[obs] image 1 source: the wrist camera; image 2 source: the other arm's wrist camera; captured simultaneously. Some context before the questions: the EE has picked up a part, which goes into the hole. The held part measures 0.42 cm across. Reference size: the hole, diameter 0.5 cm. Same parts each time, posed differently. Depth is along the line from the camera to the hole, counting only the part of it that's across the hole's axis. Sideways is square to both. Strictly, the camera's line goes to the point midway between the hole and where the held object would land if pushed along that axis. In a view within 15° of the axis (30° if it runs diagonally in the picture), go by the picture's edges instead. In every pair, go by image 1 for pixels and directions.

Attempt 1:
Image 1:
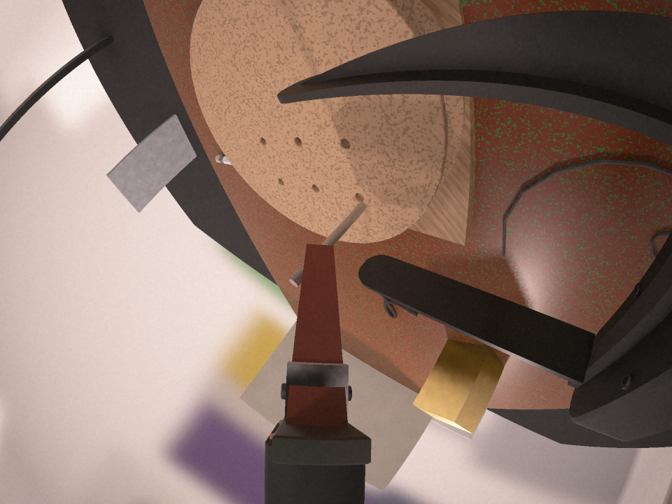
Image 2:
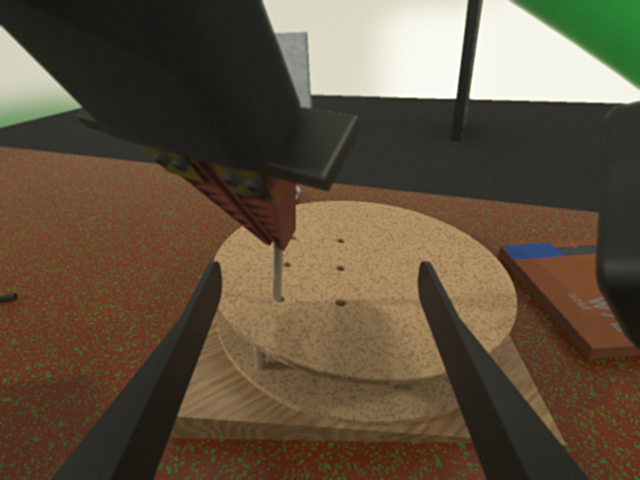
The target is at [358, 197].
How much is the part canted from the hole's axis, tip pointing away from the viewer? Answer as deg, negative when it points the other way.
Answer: 1.9
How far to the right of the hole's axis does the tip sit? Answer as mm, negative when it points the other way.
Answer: 4
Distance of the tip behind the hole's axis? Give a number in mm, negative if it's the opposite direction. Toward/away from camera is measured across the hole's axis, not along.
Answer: -3

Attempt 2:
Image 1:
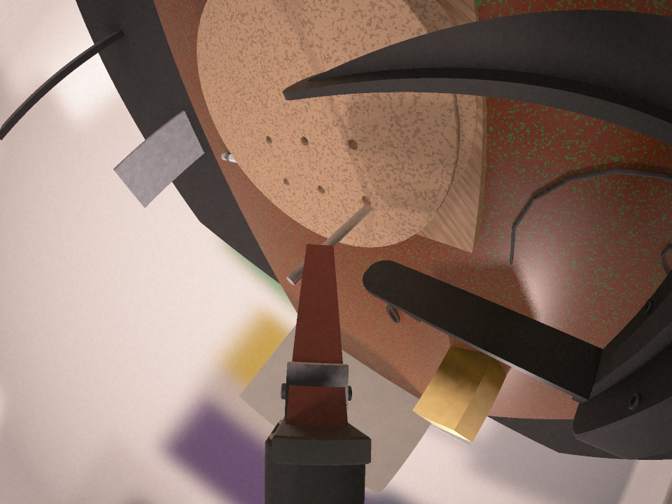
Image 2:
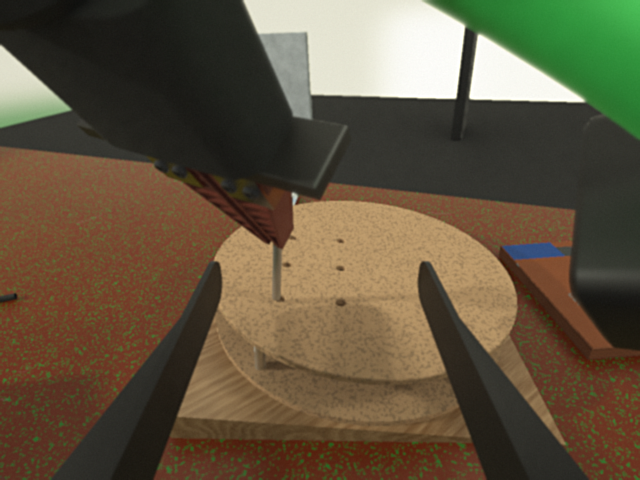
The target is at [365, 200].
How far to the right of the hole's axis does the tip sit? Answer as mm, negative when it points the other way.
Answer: 3

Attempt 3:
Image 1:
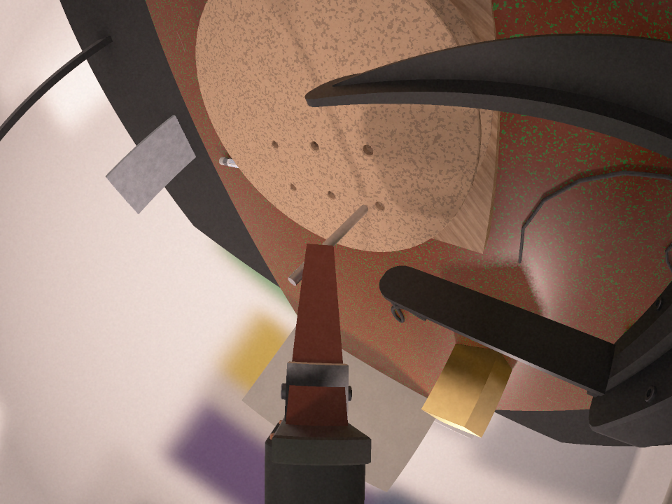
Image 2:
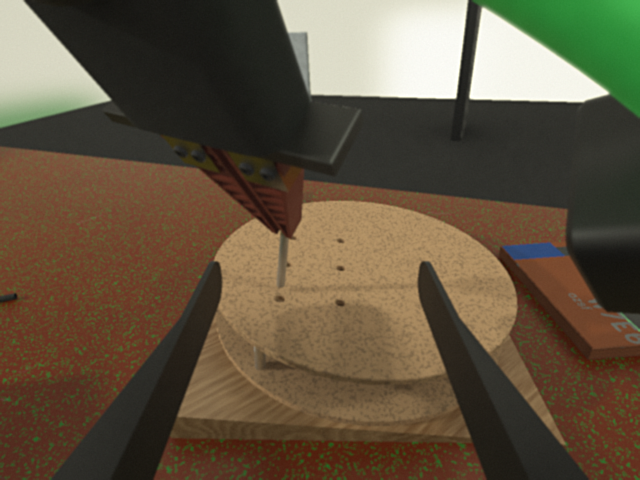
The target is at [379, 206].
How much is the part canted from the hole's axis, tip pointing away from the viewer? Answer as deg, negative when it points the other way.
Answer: 2.4
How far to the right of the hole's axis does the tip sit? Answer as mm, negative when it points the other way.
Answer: -5
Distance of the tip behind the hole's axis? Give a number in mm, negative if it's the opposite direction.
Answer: 4

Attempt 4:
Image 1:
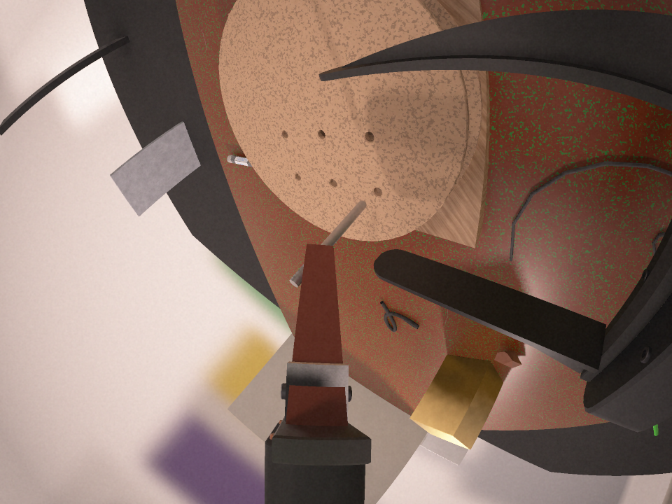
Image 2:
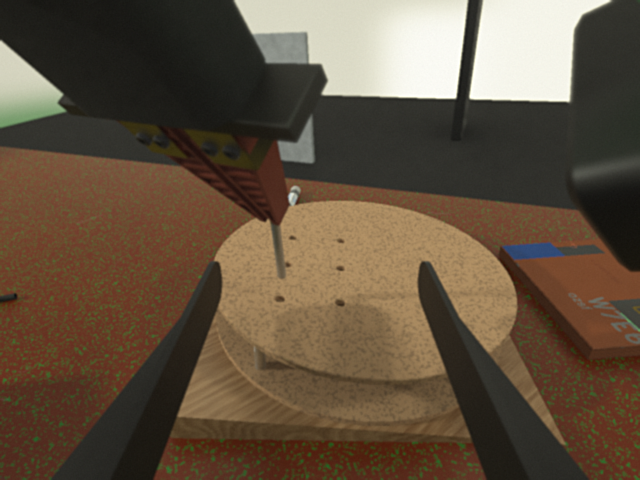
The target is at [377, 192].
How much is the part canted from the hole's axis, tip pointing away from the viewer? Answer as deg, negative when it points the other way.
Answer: -3.3
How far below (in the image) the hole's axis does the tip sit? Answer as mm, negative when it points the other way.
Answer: -1
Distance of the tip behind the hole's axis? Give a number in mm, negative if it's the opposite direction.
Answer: -1

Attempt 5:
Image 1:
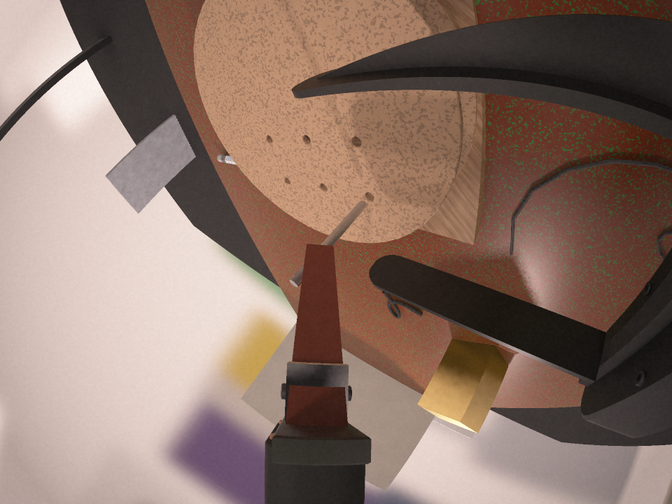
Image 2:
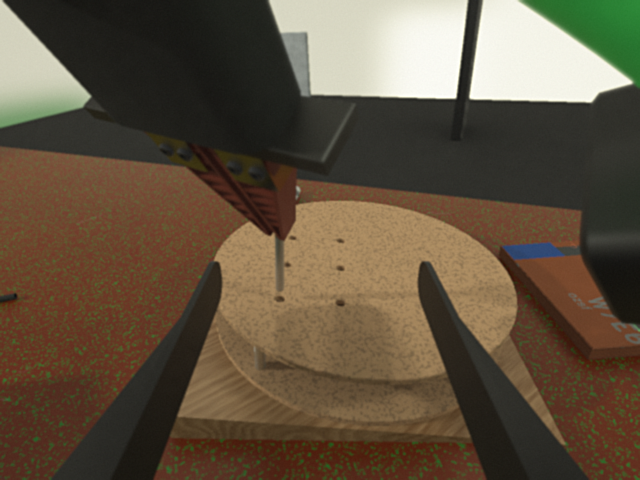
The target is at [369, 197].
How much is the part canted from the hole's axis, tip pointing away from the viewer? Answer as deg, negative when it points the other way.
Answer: 0.0
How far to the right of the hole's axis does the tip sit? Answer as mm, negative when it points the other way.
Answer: 0
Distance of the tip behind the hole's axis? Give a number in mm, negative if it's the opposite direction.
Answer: 0

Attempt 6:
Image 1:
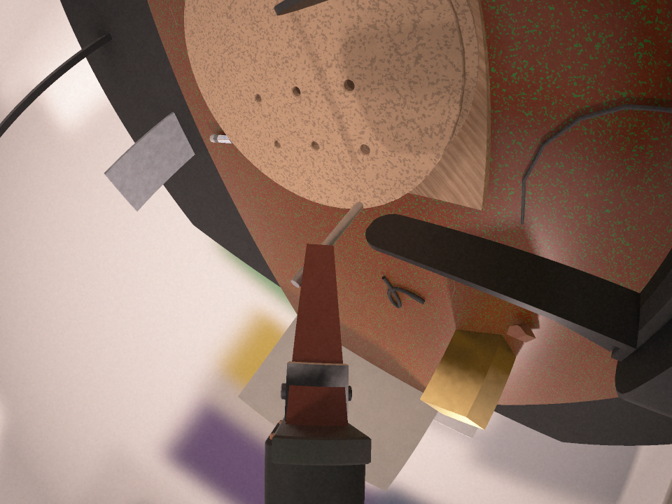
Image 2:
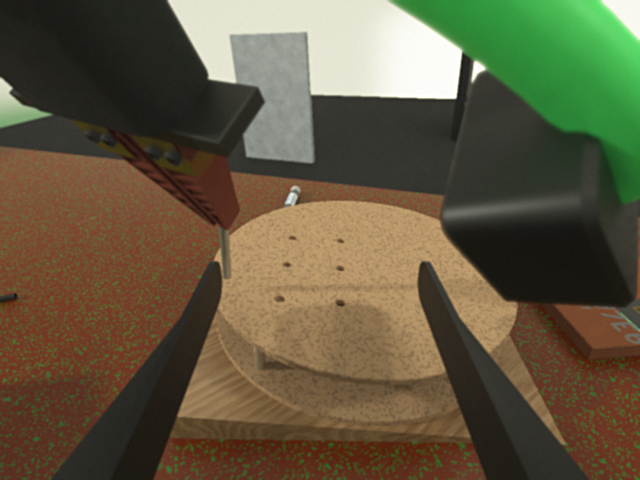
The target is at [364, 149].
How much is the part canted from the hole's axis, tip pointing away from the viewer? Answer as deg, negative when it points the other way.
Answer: 3.7
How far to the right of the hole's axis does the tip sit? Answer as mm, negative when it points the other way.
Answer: 16
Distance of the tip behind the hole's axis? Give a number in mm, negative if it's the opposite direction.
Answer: 21
